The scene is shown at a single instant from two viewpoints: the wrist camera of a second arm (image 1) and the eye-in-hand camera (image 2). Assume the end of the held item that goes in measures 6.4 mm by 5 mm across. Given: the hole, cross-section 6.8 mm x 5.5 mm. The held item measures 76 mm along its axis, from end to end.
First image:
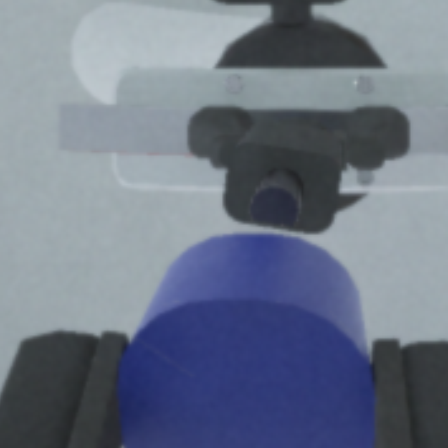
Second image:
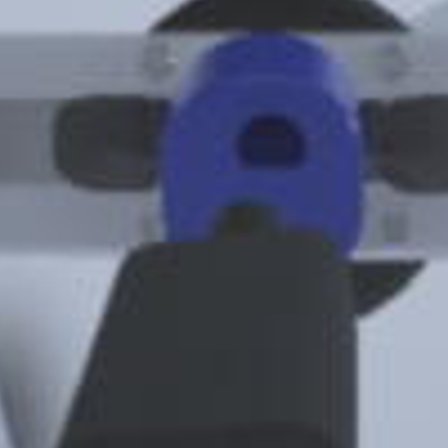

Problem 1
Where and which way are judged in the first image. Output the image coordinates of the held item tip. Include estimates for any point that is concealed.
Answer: (274, 210)

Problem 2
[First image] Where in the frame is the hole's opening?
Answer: (249, 299)

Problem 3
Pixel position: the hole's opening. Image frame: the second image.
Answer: (271, 147)

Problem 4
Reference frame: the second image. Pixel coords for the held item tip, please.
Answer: (249, 234)

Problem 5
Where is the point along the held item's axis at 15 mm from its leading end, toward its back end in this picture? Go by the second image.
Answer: (234, 329)

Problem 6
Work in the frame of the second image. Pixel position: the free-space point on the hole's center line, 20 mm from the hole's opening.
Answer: (265, 227)

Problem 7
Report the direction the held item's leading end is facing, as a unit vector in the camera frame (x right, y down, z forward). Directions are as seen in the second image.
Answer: [0.04, -0.24, 0.97]

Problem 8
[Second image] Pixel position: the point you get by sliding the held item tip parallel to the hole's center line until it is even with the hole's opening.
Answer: (259, 132)

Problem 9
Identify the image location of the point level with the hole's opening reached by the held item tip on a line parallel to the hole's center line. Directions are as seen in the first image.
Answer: (261, 286)

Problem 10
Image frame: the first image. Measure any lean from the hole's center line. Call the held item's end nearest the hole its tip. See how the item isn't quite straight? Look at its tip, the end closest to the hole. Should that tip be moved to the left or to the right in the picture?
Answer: Right

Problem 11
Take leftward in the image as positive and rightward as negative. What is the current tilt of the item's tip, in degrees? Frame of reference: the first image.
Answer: 3°

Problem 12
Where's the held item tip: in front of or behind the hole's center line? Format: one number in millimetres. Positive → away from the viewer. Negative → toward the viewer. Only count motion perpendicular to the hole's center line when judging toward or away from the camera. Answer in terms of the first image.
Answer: -1.7

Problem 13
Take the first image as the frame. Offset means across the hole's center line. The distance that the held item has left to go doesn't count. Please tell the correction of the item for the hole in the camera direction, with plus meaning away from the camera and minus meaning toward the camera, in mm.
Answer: +1.7 mm

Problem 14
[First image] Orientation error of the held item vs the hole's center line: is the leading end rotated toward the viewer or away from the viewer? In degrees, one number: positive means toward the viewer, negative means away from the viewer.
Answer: +3

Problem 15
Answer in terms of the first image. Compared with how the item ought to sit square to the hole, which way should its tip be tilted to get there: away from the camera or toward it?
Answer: Away from the camera

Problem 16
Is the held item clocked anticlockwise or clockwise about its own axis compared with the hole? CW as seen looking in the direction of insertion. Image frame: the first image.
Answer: anticlockwise

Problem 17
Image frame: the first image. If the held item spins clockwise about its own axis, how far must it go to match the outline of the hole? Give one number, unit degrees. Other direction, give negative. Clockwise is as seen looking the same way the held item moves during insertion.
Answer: +9

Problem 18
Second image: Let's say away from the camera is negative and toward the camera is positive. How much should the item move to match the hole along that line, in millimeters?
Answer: -1.4 mm

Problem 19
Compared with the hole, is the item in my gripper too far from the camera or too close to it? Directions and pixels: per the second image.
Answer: It's too close to the camera.

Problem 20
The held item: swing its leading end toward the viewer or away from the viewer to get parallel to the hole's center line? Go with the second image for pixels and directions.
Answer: away
